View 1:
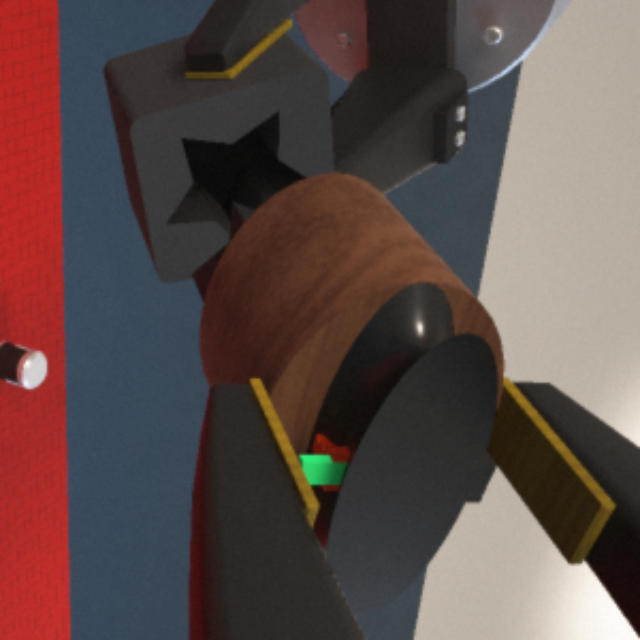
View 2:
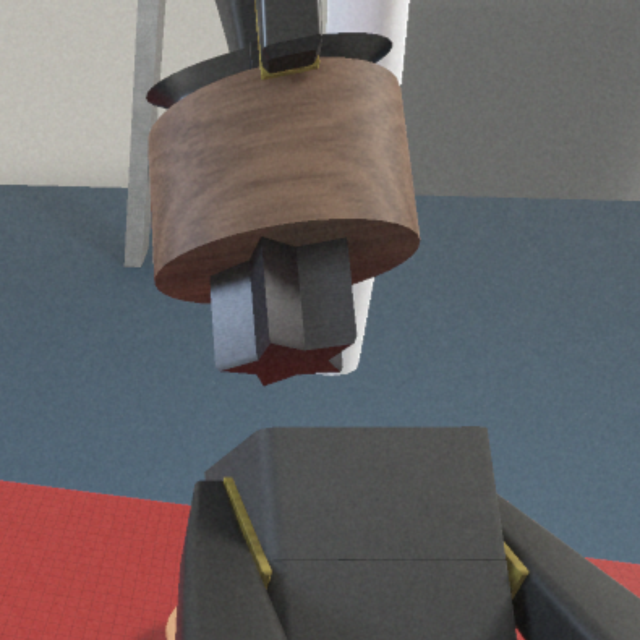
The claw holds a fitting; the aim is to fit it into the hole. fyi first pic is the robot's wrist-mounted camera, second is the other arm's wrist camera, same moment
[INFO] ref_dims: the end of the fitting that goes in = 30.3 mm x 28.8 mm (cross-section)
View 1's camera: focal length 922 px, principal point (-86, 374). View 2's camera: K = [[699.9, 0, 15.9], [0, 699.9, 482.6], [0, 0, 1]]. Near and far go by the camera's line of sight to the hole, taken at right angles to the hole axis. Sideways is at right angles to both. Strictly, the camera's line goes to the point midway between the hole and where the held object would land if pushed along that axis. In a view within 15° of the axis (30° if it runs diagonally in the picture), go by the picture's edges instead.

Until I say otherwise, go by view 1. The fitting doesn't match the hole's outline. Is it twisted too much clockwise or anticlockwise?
clockwise
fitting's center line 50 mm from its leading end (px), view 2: (271, 168)
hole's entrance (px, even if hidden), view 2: (328, 453)

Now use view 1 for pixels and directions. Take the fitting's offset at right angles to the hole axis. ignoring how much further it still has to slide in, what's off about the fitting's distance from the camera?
it's too far

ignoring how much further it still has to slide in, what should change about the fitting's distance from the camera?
make it closer
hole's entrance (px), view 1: (237, 183)
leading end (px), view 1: (263, 252)
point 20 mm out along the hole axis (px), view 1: (261, 222)
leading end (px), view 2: (288, 364)
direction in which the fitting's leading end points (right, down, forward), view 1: [0.03, -0.59, 0.81]
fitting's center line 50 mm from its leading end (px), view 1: (344, 388)
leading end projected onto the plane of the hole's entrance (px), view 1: (239, 210)
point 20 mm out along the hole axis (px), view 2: (320, 367)
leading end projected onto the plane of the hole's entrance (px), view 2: (296, 454)

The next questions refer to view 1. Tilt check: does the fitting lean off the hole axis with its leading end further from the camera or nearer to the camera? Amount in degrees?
0.0 deg
